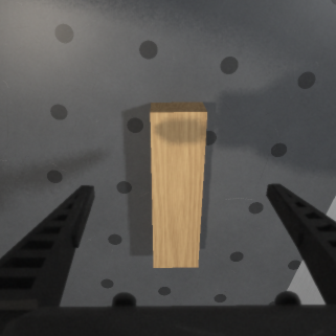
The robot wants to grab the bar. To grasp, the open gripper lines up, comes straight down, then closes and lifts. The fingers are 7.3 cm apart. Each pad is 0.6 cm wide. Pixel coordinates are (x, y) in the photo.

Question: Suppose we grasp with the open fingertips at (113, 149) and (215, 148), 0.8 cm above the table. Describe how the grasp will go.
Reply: It's held firmly, and lifts cleanly.
